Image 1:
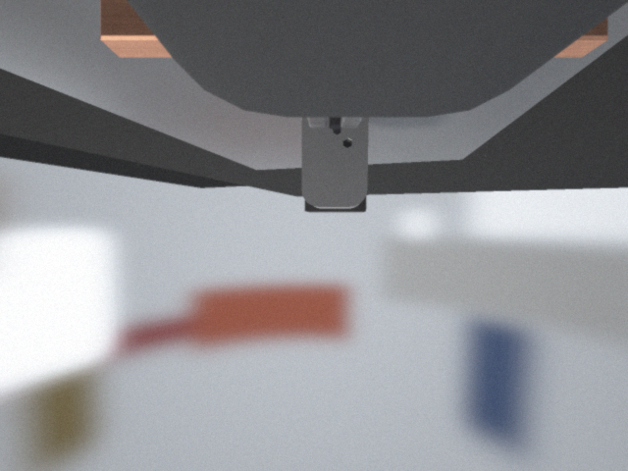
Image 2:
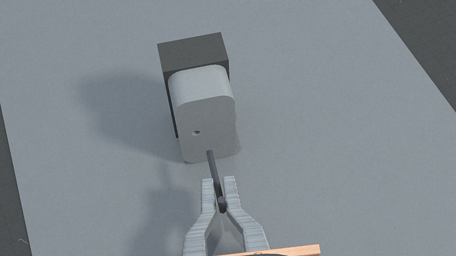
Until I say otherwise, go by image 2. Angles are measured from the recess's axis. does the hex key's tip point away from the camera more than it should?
no
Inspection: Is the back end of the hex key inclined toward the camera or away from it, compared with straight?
The back end is inclined 2° away from the camera.
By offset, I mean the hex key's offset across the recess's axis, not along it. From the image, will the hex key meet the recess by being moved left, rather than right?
Yes
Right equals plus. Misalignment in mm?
6 mm
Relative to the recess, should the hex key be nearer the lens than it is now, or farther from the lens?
Nearer
